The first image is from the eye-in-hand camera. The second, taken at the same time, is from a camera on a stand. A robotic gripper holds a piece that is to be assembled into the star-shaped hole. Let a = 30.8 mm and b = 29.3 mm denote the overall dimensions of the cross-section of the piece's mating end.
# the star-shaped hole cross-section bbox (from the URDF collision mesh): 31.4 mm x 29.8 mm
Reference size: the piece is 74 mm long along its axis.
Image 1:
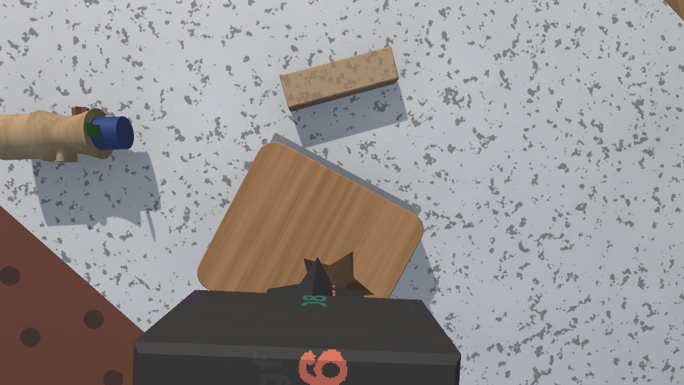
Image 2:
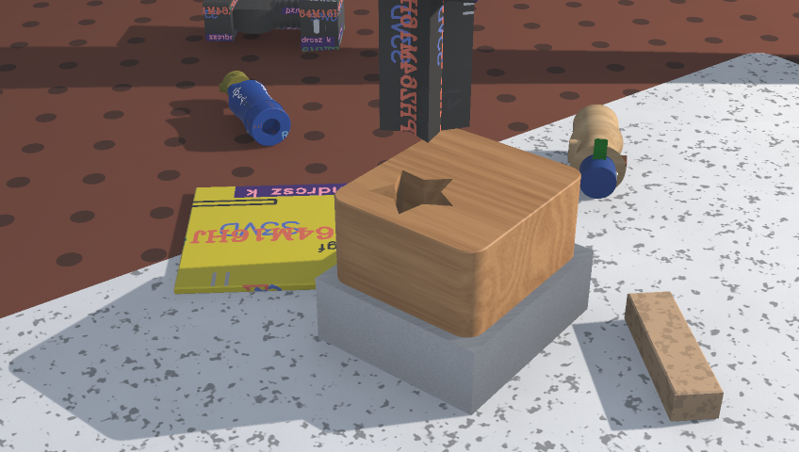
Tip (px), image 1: (315, 306)
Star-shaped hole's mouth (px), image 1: (333, 288)
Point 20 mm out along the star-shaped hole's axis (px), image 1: (333, 306)
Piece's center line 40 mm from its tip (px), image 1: (307, 370)
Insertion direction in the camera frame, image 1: [-0.04, -0.05, 1.00]
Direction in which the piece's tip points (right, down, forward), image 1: [-0.03, -0.04, 1.00]
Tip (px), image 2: (423, 121)
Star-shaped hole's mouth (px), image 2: (415, 191)
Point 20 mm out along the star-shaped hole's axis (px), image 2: (415, 140)
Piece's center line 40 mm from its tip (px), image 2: (424, 10)
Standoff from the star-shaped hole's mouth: 24.2 mm
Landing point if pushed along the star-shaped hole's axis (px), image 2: (422, 183)
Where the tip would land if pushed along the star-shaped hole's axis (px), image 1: (317, 284)
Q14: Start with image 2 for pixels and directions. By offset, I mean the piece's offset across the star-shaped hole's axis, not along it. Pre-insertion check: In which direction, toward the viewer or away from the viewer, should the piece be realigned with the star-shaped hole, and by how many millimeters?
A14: Toward the viewer, 5.8 mm
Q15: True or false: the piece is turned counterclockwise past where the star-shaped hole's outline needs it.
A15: True
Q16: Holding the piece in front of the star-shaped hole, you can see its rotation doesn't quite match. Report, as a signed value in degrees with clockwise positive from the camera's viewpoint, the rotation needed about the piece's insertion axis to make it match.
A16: +25 degrees
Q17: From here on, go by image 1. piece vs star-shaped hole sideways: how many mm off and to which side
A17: 6.2 mm, left
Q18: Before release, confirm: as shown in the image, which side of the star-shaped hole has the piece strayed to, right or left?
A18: Left
